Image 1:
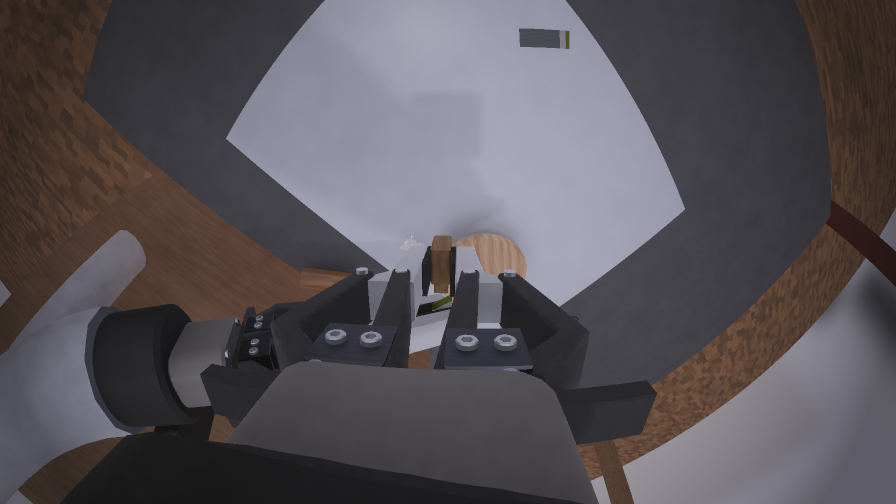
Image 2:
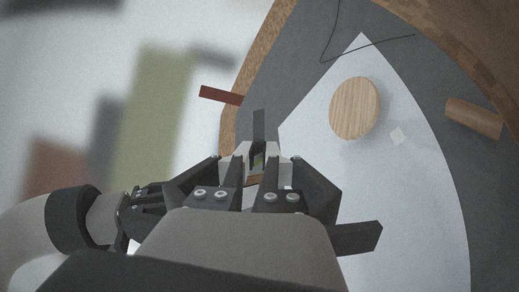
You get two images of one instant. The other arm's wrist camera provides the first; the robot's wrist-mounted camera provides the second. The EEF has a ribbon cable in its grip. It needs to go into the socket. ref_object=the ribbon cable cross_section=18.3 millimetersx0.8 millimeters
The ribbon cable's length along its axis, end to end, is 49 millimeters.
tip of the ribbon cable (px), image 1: (442, 298)
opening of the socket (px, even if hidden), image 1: (441, 283)
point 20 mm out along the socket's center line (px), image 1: (442, 315)
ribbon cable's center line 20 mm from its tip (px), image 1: (440, 329)
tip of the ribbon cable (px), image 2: (259, 163)
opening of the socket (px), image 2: (254, 175)
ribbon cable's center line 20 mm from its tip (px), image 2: (259, 142)
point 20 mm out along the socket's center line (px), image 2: (254, 155)
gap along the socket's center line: 11.5 mm
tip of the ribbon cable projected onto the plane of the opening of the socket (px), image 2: (259, 174)
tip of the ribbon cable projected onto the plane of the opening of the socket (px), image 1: (442, 280)
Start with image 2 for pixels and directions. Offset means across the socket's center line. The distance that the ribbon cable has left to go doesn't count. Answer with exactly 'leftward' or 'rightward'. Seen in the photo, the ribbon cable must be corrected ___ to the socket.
leftward
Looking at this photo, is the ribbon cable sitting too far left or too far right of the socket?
It's sitting too far right.
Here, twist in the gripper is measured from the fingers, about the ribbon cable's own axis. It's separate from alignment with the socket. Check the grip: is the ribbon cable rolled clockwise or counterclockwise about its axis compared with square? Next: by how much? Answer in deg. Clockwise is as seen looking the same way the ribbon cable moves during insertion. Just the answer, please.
30° clockwise
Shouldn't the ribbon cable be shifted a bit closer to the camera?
Yes
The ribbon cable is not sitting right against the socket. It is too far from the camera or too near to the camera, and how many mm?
Too far from the camera, by 2.3 mm.
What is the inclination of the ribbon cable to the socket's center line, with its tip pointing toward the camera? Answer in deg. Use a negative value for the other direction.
-4
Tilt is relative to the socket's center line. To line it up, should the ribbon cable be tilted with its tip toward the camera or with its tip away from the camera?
Tilt it 4° with its tip toward the camera.
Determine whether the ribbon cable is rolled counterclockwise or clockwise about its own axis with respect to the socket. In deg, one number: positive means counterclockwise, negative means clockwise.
34
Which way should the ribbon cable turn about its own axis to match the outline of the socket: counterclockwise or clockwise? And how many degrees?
34° clockwise
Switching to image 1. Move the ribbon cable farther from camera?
No
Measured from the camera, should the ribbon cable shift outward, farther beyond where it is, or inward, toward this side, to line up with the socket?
Inward
